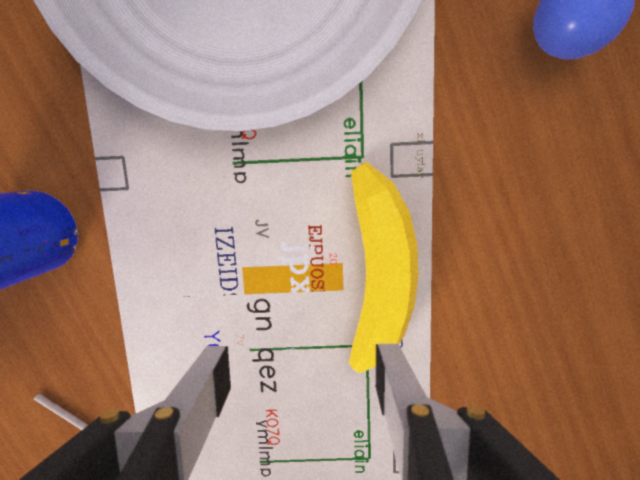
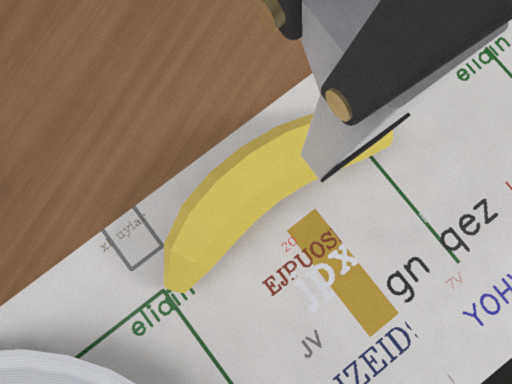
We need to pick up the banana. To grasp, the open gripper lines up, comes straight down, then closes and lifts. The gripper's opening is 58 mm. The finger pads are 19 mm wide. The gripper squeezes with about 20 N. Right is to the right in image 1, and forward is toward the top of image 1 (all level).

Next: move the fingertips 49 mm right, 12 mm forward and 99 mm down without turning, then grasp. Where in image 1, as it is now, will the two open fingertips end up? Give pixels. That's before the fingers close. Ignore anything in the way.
(341, 270) and (430, 269)

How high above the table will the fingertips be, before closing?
8 mm

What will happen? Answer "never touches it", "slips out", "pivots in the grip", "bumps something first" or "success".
success
